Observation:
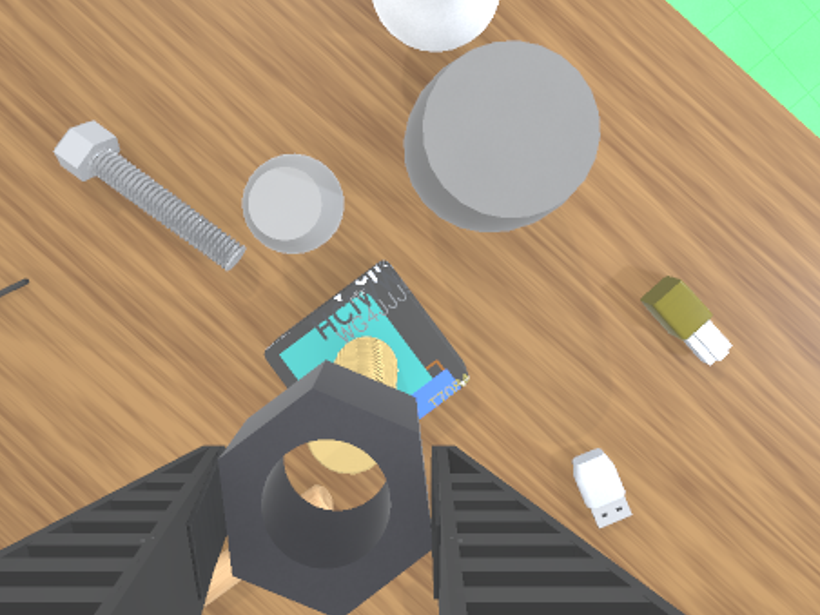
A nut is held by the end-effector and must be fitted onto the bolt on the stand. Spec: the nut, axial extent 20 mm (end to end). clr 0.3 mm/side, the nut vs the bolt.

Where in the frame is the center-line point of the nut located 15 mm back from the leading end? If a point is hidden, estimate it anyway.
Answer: [329, 489]
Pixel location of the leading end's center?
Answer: [337, 456]
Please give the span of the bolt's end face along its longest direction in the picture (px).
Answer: 82
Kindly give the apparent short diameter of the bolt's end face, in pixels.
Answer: 81
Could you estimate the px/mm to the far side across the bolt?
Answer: 3.8
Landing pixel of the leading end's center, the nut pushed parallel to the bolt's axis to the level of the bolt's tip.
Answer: [348, 420]
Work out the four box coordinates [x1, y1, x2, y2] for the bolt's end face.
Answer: [307, 390, 389, 472]
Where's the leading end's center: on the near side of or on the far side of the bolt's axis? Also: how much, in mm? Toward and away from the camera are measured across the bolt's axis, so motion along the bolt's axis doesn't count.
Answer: 3.0 mm to the near side
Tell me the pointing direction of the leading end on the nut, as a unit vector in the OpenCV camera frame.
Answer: [-0.02, 0.00, 1.00]
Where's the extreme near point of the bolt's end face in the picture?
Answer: [359, 392]
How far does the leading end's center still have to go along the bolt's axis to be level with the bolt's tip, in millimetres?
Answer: 21.7 mm
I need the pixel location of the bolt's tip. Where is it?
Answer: [348, 431]
